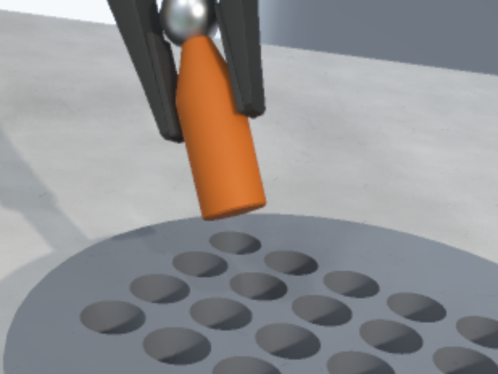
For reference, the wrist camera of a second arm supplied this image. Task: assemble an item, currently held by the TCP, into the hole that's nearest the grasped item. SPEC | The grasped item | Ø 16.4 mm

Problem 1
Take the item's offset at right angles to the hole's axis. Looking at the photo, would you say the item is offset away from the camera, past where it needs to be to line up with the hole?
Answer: No
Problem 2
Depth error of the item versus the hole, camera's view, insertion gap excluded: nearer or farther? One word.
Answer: nearer
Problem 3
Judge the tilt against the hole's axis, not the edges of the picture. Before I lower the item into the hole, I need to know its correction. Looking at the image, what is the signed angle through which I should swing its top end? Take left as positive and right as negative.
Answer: -20°
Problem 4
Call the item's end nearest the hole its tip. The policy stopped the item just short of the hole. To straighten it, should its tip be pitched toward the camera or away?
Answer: Its tip should be pitched away from the camera.
